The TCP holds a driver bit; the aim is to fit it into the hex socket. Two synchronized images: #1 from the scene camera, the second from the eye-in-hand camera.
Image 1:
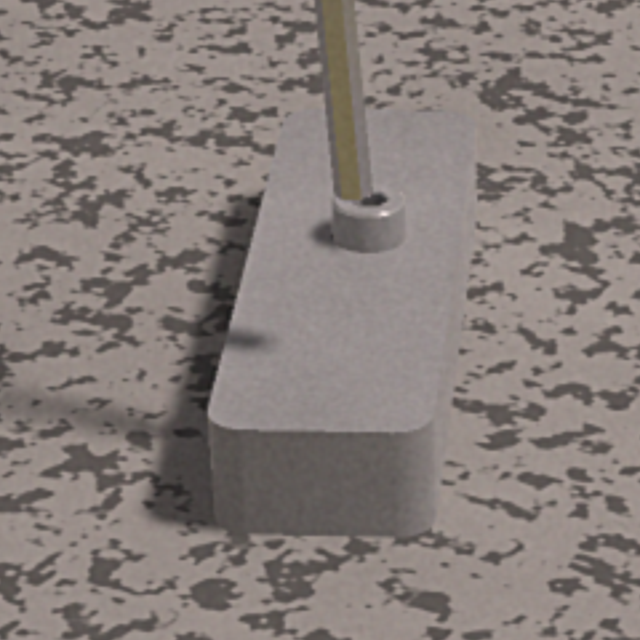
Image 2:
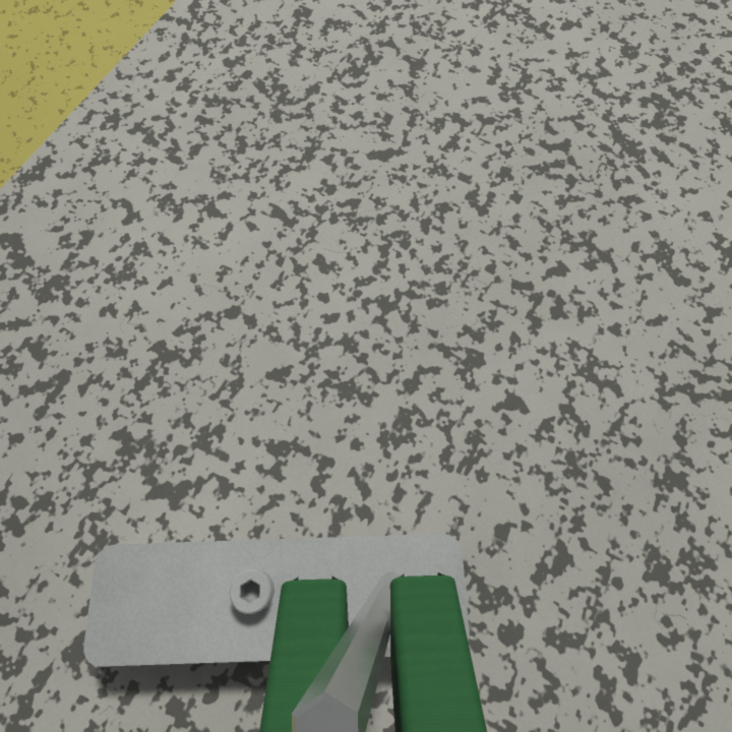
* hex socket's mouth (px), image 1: (368, 198)
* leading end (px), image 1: (353, 196)
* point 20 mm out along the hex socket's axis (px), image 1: (364, 57)
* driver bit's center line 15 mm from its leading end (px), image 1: (341, 77)
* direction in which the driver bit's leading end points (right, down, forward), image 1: [0.06, 0.91, 0.42]
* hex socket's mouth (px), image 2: (249, 591)
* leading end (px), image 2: (391, 582)
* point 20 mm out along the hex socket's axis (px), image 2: (229, 596)
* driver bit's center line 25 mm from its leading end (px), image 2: (384, 599)
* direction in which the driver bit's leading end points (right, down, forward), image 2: [0.09, 0.27, 0.96]
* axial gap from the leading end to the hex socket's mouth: 16.4 mm
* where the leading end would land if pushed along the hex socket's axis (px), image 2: (388, 579)
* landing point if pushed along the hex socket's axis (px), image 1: (357, 316)
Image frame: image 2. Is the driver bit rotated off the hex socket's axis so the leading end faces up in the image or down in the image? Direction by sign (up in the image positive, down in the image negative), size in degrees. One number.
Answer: 4
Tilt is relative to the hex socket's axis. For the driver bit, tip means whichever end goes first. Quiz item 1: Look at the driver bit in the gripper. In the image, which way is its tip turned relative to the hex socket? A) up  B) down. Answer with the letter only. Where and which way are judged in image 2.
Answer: A
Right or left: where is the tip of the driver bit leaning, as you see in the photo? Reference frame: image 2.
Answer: right
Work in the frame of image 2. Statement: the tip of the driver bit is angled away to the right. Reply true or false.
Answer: true
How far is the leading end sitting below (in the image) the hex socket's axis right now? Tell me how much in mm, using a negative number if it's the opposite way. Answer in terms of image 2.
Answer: -2.6
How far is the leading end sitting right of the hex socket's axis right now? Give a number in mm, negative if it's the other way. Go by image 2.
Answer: 32.7
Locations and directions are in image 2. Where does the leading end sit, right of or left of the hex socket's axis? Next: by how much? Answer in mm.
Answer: right, 32.7 mm
